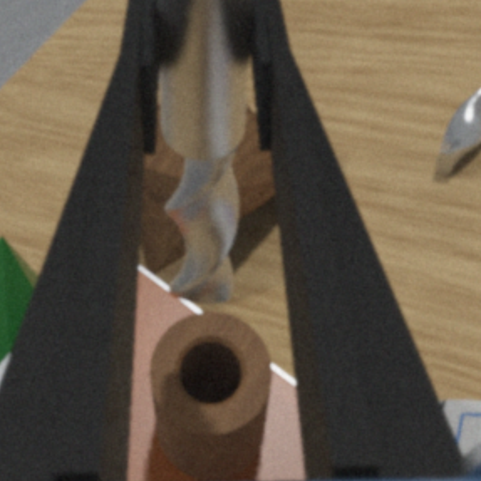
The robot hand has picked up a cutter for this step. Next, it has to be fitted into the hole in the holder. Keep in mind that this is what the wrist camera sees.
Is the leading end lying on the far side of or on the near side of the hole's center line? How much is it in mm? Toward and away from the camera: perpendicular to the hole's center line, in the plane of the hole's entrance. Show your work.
Leading end at [200, 290], hole at [210, 370]
Gap along the axis ≈ 28.1 mm
Pushed straight in, it lands at [201, 341]
Its miss has a component of 29.9 px to the far side
Scale that way ≈ 4.73 px/mm
Offset = 29.9 / 4.73 = 6.3 mm
Answer: Far side, 6.3 mm
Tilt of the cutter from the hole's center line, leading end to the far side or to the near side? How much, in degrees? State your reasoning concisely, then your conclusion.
If it were straight, the cutter would be seen about 22° from end-on
It's seen about 24° from end-on
Its back end leans 24 - 22 = 2° to the far side, so its leading end points to the near side
Answer: Near side, 2°
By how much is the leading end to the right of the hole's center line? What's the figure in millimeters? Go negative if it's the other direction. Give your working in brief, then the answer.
Leading end at [200, 290], hole at [210, 370]
Gap along the axis ≈ 28.1 mm
Pushed straight in, it lands at [201, 341]
Its miss has a component of 9.0 px left
Scale that way ≈ 4.76 px/mm
Offset = 9.0 / 4.76 = 1.9 mm
Answer: -1.9
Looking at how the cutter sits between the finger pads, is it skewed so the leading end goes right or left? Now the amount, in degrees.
Left, 1°
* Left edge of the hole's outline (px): [179, 371]
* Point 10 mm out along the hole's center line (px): [210, 354]
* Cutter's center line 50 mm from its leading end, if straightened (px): [198, 166]
